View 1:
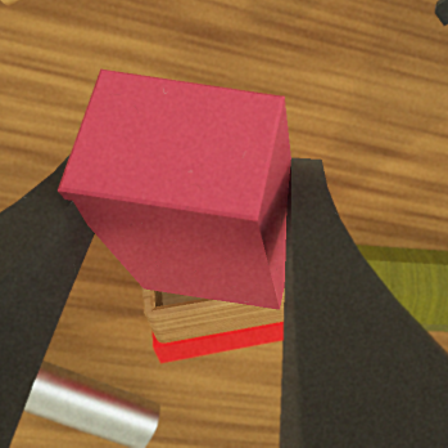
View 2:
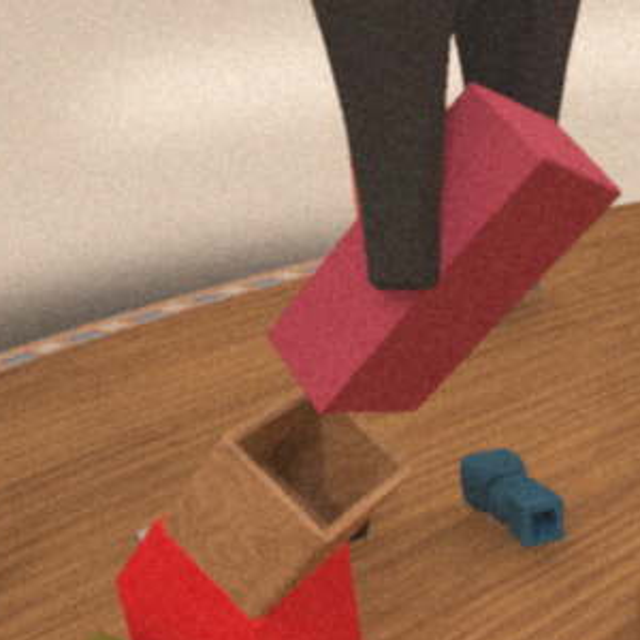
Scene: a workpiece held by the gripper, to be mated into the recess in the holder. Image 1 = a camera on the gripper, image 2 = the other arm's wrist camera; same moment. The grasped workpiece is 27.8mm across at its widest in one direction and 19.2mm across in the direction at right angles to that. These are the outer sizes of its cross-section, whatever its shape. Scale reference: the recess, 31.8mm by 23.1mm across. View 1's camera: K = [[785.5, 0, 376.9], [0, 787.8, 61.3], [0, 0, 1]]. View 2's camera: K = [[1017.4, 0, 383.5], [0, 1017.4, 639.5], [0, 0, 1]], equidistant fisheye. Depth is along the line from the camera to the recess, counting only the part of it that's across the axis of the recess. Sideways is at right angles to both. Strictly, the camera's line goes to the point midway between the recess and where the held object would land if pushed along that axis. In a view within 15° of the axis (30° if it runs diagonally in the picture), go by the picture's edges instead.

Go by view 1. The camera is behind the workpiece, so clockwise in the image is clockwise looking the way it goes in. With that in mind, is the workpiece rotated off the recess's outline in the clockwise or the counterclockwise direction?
It's rotated off in the clockwise direction.
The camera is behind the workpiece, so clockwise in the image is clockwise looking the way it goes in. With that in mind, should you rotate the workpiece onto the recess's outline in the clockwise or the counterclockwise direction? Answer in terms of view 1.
Rotate it in the counterclockwise direction.
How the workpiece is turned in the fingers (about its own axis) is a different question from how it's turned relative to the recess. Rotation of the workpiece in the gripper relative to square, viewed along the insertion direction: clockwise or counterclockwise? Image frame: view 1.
Clockwise
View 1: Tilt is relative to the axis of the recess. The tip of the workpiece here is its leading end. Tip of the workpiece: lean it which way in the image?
Left
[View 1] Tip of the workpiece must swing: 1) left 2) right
1
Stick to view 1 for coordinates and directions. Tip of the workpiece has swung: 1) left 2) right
2
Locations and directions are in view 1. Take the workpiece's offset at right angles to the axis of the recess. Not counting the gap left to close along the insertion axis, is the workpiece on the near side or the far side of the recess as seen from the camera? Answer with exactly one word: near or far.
near
